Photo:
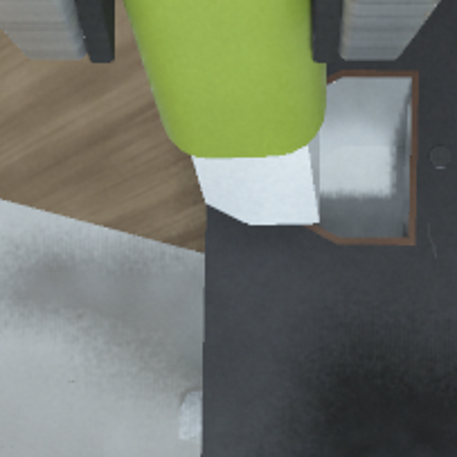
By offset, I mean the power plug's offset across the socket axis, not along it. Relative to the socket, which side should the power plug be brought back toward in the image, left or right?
Right
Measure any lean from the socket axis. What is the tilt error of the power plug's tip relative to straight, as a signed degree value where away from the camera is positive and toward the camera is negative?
-3.9°
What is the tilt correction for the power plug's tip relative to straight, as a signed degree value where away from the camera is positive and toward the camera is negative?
+3.9°
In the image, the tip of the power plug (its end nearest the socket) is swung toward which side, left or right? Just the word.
right
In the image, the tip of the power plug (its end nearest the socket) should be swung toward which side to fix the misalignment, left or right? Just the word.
left
